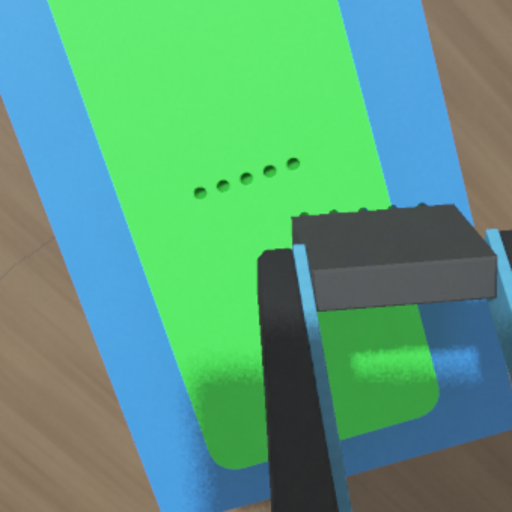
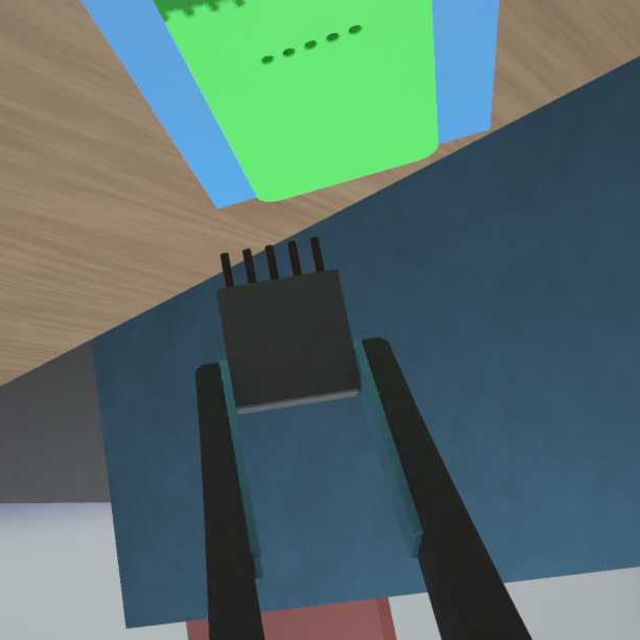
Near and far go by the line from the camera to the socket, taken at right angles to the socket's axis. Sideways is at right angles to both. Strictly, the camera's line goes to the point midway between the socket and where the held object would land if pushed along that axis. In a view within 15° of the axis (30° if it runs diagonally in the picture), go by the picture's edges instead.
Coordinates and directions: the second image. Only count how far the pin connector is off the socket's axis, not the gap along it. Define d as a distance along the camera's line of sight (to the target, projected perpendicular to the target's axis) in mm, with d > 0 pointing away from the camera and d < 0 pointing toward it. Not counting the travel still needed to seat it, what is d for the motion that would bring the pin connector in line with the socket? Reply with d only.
-2.7
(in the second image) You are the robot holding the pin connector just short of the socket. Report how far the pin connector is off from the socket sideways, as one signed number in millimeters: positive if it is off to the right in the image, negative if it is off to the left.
-12.2 mm
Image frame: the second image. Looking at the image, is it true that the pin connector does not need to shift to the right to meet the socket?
No
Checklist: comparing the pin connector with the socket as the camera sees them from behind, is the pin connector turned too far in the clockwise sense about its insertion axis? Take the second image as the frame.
Yes
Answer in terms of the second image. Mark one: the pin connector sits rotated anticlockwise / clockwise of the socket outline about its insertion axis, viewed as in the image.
clockwise
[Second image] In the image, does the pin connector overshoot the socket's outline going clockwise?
Yes.
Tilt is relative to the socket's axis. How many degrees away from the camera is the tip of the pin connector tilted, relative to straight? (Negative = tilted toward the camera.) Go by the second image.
-2°
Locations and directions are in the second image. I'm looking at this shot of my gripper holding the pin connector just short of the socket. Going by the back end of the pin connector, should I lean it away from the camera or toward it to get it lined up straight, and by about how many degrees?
Toward the camera, 2°
